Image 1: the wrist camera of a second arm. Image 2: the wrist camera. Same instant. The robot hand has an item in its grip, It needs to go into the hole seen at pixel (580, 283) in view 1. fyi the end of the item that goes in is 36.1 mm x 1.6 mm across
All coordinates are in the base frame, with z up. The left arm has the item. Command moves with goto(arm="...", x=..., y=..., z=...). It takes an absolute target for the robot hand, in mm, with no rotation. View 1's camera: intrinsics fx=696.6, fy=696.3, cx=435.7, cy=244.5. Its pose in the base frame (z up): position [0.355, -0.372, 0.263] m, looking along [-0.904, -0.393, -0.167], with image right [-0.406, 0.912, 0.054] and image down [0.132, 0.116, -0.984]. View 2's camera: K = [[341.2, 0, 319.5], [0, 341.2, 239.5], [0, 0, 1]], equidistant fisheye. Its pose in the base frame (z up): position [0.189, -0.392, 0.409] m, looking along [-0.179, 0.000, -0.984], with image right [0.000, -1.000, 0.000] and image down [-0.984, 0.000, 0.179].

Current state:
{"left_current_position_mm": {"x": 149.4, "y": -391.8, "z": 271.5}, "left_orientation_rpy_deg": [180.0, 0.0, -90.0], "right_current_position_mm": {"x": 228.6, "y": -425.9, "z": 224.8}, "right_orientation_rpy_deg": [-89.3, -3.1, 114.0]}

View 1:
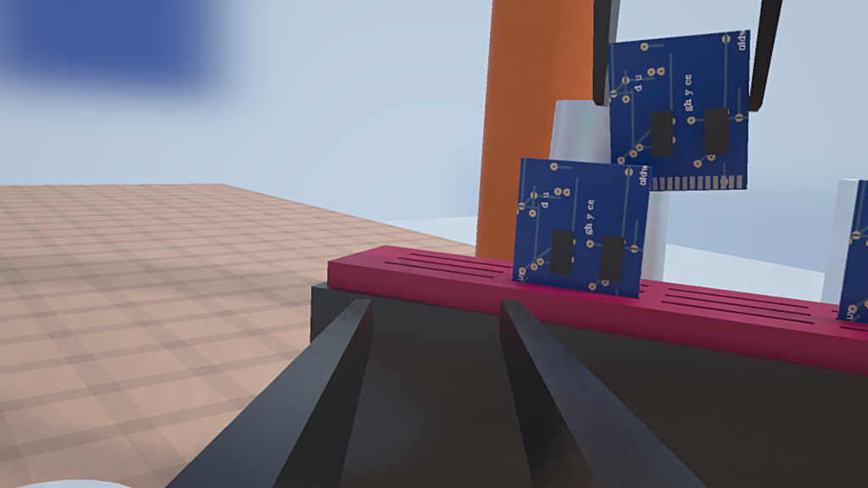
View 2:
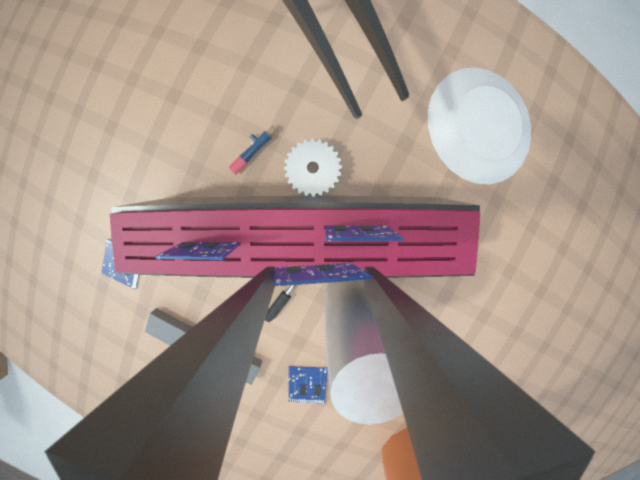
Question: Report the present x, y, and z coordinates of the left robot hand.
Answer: {"x": 149.4, "y": -391.8, "z": 271.5}
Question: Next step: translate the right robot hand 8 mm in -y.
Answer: goto(arm="right", x=228.6, y=-433.9, z=224.8)
